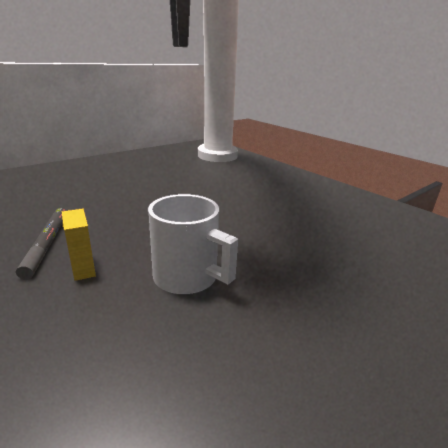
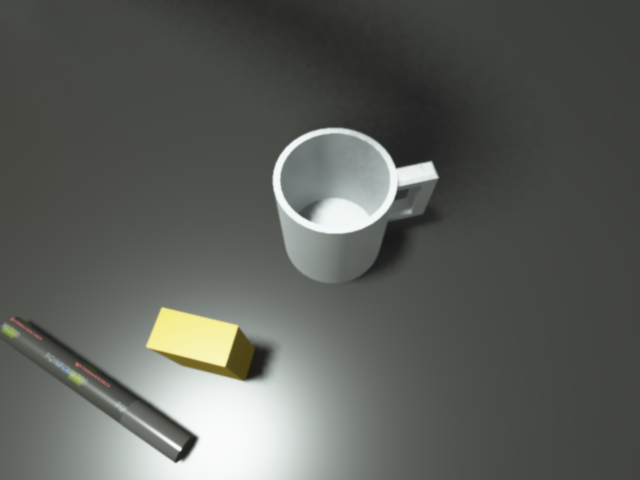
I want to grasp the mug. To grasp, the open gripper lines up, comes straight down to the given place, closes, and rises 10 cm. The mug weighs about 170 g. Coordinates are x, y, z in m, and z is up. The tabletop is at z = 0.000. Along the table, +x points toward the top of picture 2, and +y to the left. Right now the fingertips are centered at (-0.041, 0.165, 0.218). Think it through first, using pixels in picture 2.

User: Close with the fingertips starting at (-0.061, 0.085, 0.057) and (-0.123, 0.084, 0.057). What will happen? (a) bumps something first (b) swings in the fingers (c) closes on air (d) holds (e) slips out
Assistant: Open fingertips: (385, 185) and (394, 281)
Their height above the table: 0.057 m
Way in: a finger hits the mug at (383, 159).
Answer: a
